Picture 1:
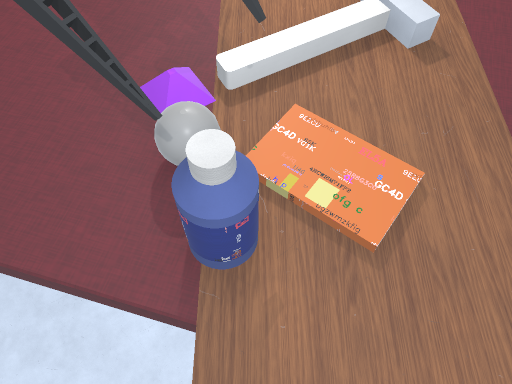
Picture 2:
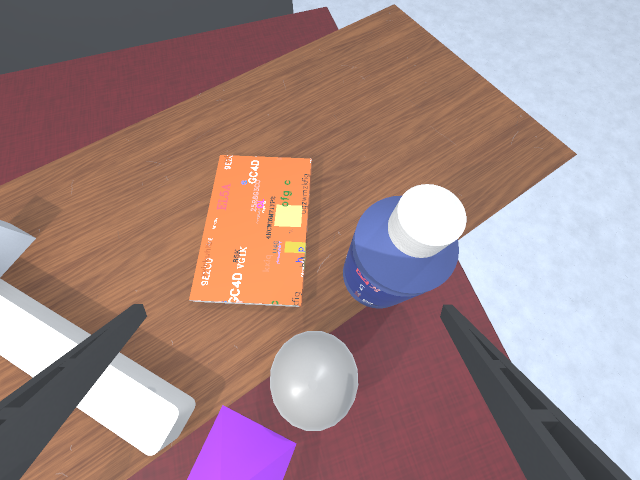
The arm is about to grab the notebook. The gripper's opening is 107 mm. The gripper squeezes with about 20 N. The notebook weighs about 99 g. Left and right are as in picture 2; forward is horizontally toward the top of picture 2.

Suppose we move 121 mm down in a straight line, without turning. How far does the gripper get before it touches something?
About 112 mm
